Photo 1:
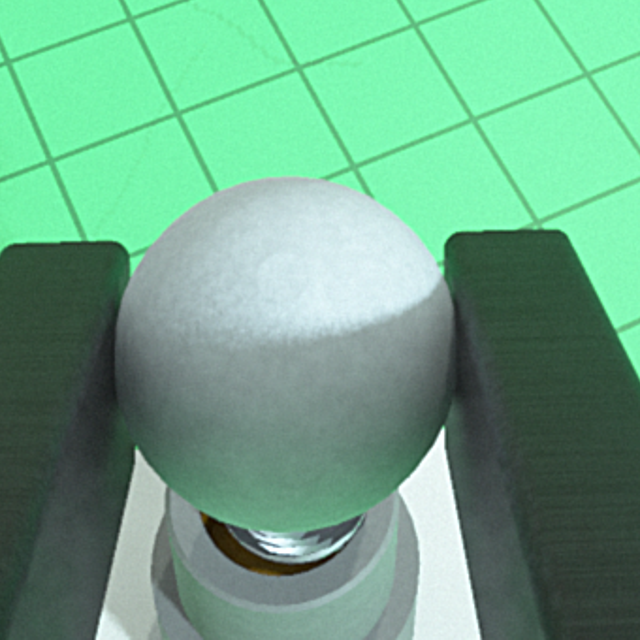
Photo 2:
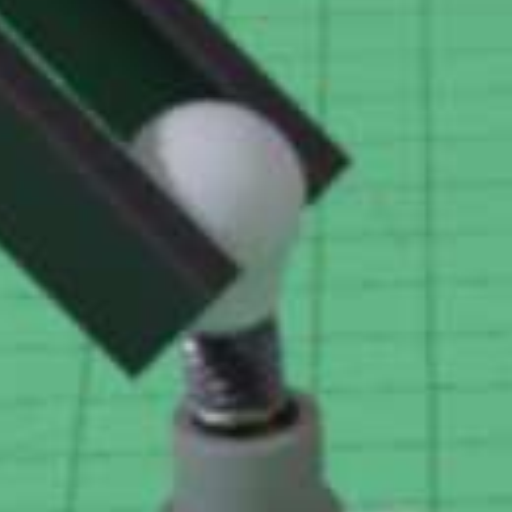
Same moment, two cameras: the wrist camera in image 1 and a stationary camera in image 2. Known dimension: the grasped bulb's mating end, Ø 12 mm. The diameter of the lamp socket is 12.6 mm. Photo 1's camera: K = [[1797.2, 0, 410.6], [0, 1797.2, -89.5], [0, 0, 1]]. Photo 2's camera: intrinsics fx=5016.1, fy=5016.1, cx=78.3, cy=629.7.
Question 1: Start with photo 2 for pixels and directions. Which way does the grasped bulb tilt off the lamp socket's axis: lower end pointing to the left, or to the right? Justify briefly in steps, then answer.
Lower end at x=238, y=402
30 mm back along its center line: x=204, y=163
If it were straight, that would be at x=225, y=165
The difference has a component of 21.5 px to the left
At about 8.95 px/mm, that's 21.5 / 8.95 = 2.4 mm
Its top leans asin(2.4 / 30) = 5° that way, so its lower end points to the right
Answer: Right
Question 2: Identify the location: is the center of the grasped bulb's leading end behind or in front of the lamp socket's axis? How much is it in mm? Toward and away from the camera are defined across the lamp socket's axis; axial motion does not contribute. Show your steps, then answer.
Photo 2: lower end at x=238, y=402, lamp socket at x=245, y=414
Photo 1: lower end at x=294, y=485, lamp socket at x=282, y=493
Let g be the gap along the axis, d the offset away from photo 2's camera, and s the offset to the right in photo 2
s ≈ -0.7 mm
In photo 2 it looks 1.4 mm out along the axis: 0.88 g + 0.47 d = 1.4
In photo 1 it looks 0.9 mm across the axis (right is positive): -0.92 d - 0.4 s = 0.9
Solving: g = 2.0 mm, d = -0.7 mm
Answer: 0.7 mm in front
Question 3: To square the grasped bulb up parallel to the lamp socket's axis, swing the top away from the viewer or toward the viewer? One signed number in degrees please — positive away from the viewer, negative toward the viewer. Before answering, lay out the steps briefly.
If it were straight, the grasped bulb would be seen about 62° from end-on
It's seen about 65° from end-on
Its top leans 65 - 62 = 3° away from the viewer, so its lower end points toward the viewer
Answer: -3
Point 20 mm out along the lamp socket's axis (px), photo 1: x=276, y=367
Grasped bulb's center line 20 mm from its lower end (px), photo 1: x=289, y=383
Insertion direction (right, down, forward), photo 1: [-0.03, 0.66, 0.75]
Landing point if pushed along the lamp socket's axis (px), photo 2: x=239, y=417
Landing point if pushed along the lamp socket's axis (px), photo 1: x=294, y=496
